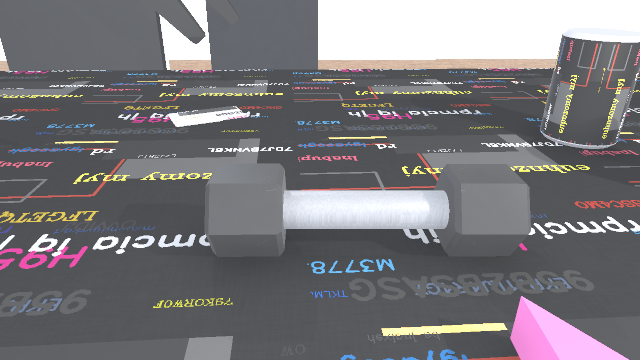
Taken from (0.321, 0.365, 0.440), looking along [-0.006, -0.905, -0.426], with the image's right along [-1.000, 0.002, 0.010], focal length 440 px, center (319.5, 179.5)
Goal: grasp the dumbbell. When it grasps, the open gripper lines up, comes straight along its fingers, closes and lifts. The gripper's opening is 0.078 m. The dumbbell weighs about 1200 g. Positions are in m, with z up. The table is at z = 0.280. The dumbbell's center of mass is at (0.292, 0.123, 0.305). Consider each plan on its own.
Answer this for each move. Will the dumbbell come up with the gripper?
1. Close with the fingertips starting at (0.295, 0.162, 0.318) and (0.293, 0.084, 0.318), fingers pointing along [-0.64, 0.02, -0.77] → No
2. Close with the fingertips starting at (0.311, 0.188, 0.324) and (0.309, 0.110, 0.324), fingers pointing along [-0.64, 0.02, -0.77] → No
